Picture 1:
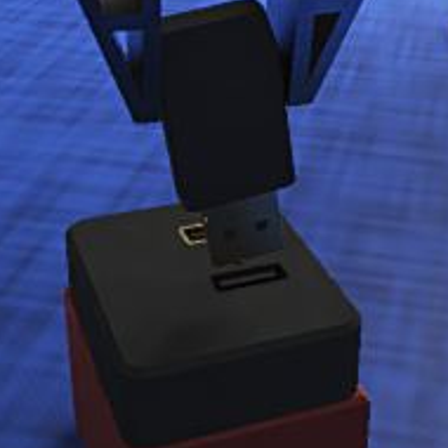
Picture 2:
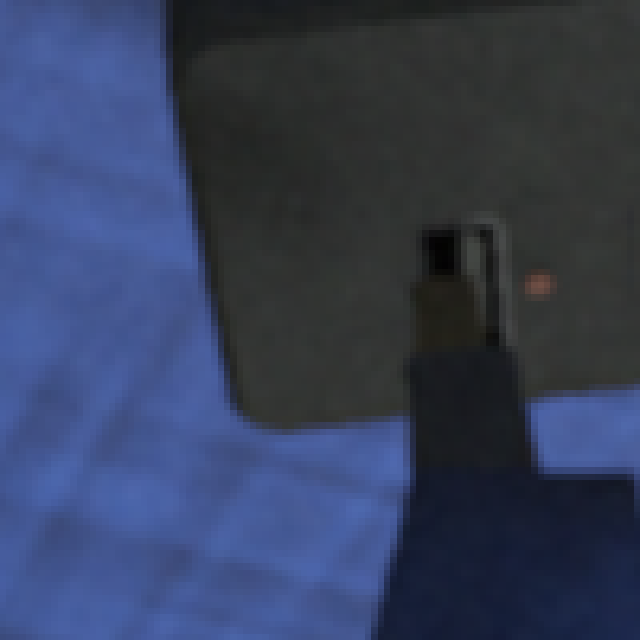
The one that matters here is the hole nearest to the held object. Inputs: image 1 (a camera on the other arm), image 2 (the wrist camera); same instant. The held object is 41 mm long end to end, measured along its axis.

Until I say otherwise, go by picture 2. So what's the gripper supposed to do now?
Swing the held object's rear end 8.7 deg to the far side, pivoting on its tip. Roll it 4.1 deg counterclockwise, as seen from its rear end. Shift the held object 2 mm right and 1 mm to the far side. Then guide it straight in.

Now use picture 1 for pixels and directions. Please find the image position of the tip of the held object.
[246, 251]

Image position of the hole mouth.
[249, 277]

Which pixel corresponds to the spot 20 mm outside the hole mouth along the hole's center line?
[250, 171]

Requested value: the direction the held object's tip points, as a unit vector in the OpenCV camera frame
[0.12, 0.86, 0.50]

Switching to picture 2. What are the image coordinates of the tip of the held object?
[444, 346]

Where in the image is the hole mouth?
[464, 291]

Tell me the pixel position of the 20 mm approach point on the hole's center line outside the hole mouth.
[499, 498]

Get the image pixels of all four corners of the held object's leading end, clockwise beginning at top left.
[410, 278], [475, 273], [477, 411], [414, 415]

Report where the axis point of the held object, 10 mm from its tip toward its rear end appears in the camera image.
[459, 434]

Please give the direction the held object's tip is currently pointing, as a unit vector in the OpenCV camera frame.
[-0.17, -0.59, 0.79]

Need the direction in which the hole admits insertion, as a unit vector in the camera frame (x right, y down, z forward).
[-0.17, -0.70, 0.69]

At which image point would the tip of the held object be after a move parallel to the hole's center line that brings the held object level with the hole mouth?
[434, 282]

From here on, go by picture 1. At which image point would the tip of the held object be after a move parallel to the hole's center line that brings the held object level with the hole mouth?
[246, 285]

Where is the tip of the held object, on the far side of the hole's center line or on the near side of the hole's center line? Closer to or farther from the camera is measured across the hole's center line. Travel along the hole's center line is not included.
Near side

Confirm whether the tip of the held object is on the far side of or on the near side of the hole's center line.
Near side
